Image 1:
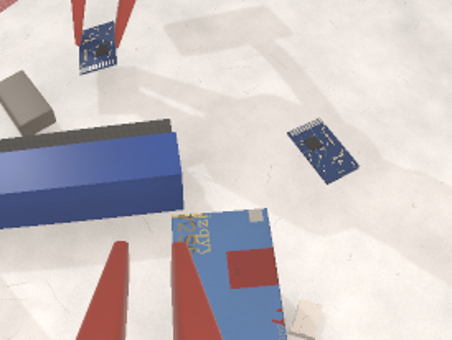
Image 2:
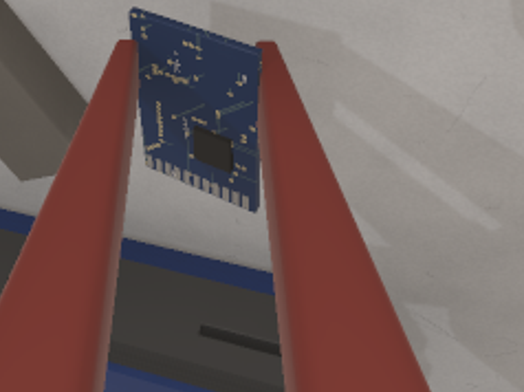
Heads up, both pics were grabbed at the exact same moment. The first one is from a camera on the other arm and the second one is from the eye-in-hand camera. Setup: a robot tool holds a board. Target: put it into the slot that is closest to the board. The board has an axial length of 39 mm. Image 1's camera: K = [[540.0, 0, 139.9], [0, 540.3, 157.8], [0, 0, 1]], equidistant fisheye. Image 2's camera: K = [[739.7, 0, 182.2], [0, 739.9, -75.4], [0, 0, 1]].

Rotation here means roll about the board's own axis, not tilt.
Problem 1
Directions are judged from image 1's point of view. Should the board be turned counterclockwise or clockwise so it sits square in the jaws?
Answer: clockwise
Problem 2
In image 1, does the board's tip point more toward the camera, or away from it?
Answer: toward
